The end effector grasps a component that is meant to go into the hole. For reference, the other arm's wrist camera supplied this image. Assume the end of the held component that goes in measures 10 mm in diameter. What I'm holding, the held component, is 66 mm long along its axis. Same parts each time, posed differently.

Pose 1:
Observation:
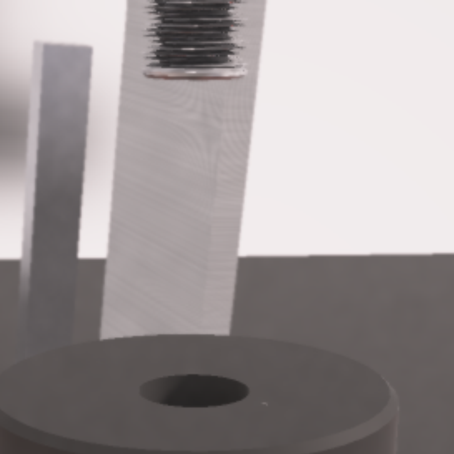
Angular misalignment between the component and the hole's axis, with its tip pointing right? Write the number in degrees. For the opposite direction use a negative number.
0

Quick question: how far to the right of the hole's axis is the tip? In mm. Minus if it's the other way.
-0.2

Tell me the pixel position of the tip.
(194, 76)

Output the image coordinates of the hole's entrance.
(194, 390)

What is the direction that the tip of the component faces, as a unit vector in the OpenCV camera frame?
[-0.01, 0.95, 0.31]

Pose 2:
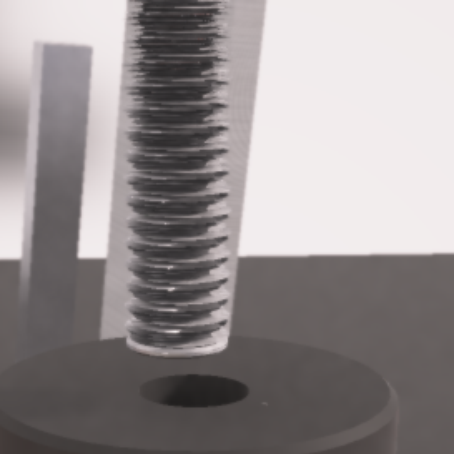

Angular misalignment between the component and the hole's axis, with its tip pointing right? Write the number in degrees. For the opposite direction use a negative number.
0

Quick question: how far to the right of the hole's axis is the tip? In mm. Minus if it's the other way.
-1.6

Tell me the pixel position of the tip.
(177, 346)

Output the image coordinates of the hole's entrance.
(194, 390)

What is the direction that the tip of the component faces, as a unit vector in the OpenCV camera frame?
[-0.01, 0.95, 0.32]

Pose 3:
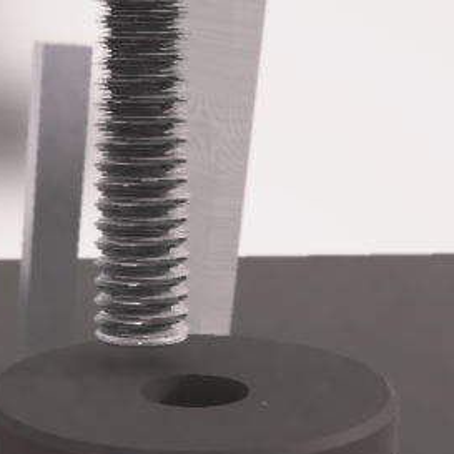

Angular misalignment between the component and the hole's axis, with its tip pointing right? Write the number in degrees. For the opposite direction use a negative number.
0

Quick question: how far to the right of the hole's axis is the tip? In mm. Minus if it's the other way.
-5.3

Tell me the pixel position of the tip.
(141, 338)

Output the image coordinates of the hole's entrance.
(194, 390)

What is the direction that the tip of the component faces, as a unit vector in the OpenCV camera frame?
[-0.01, 0.96, 0.29]

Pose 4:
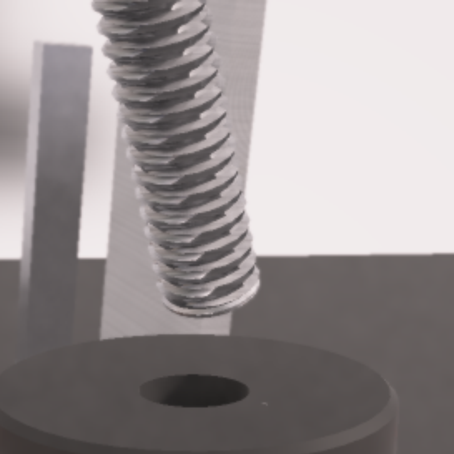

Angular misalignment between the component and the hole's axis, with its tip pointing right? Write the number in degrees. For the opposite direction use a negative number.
11

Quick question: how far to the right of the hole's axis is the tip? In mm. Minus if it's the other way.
1.6

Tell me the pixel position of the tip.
(211, 292)

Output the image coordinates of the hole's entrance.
(194, 390)

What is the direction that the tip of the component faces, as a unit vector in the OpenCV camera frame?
[0.18, 0.78, 0.59]

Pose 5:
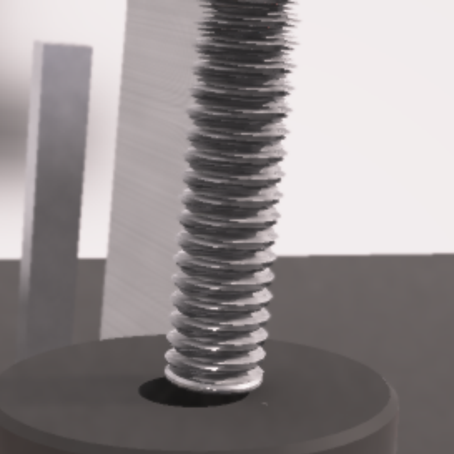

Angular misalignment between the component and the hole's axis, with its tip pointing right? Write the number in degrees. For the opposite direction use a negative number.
-5

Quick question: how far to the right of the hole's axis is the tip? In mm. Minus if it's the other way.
1.8

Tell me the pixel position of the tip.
(212, 379)

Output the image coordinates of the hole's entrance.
(194, 390)

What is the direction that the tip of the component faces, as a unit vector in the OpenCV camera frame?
[-0.09, 0.93, 0.35]

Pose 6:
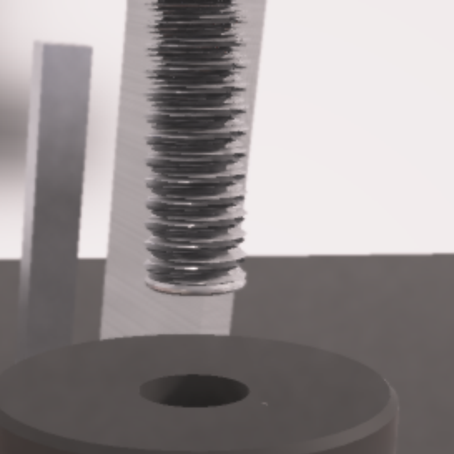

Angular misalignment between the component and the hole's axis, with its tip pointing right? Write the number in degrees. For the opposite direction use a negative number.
0

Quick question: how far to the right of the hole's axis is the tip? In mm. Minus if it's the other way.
0.0

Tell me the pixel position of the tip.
(194, 285)

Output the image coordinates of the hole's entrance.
(194, 390)

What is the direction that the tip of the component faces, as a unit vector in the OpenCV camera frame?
[-0.01, 0.95, 0.32]

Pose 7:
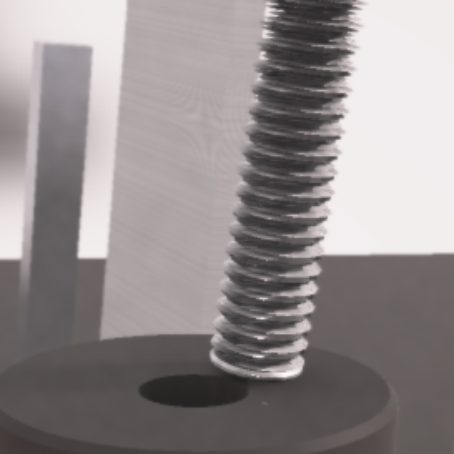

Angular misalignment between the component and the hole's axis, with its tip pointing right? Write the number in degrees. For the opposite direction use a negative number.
-7

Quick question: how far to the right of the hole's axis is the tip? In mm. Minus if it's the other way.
6.1

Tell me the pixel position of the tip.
(255, 366)

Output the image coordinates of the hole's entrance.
(194, 390)

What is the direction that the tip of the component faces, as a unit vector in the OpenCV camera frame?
[-0.13, 0.92, 0.37]
